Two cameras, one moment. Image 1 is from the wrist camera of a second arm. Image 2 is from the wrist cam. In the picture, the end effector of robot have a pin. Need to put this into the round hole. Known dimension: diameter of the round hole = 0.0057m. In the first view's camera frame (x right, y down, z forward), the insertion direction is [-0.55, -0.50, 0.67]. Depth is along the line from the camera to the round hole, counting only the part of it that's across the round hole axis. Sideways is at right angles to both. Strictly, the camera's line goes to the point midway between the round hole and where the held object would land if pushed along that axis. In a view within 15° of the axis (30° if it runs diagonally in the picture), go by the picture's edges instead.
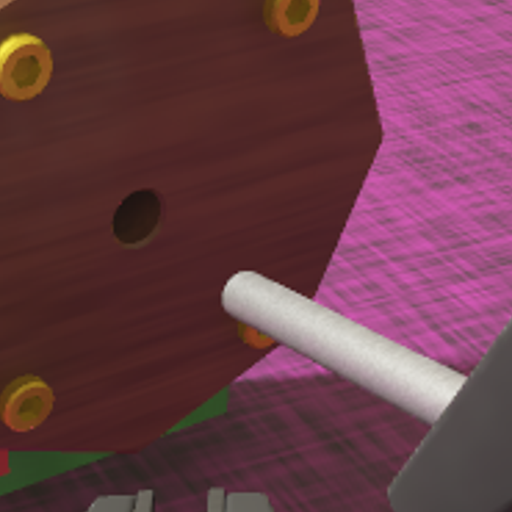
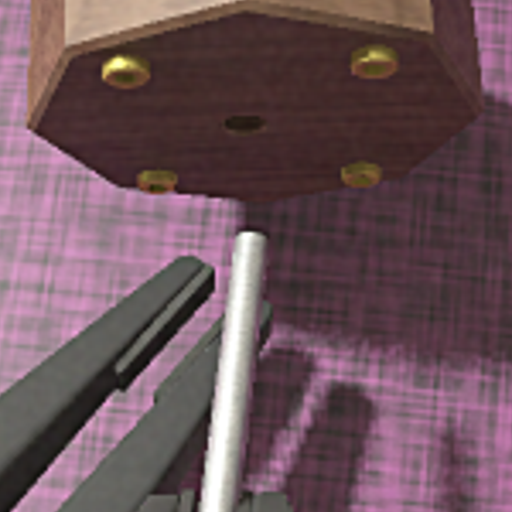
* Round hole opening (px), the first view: (139, 219)
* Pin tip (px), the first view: (244, 295)
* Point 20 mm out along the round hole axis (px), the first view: (262, 310)
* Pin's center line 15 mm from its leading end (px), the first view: (334, 342)
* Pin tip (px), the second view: (252, 242)
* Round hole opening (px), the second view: (244, 125)
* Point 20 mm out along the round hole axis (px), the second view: (248, 265)
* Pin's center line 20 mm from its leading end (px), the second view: (235, 378)
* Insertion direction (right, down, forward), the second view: [-0.01, -0.98, 0.19]
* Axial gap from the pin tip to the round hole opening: 16.7 mm
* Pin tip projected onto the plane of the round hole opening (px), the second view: (248, 126)
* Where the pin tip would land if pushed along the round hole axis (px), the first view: (143, 220)
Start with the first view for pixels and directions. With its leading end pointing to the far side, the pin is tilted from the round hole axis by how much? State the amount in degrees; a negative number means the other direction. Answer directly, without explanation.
14
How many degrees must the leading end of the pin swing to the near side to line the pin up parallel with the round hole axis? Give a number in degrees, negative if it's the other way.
14
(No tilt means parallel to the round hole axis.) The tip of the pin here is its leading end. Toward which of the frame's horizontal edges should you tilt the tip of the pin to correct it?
Toward the top edge
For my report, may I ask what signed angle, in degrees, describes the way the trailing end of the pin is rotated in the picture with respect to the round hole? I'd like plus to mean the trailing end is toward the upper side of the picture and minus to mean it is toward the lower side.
+5°
